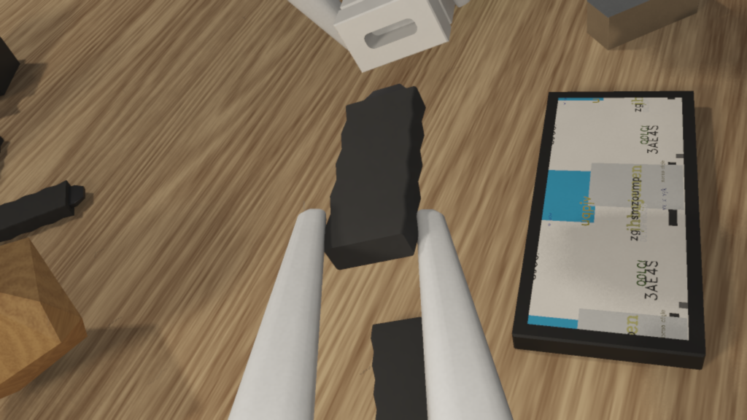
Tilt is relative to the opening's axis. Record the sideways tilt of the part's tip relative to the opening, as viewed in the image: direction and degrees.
Left, 5°
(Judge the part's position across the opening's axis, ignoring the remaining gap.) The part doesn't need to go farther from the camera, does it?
No, it doesn't.
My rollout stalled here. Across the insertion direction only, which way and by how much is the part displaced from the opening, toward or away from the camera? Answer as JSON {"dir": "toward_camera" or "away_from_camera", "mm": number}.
{"dir": "away_from_camera", "mm": 3.7}
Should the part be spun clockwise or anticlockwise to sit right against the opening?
anticlockwise
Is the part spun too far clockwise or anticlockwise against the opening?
clockwise
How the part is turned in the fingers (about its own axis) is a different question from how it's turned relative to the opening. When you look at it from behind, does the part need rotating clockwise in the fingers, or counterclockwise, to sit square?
clockwise
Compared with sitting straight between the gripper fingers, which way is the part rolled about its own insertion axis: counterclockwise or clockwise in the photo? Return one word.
counterclockwise
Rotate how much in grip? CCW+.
-23°
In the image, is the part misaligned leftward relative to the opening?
No
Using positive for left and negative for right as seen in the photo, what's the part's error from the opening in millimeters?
-3.2 mm
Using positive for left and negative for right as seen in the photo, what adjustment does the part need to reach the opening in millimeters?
+3.2 mm
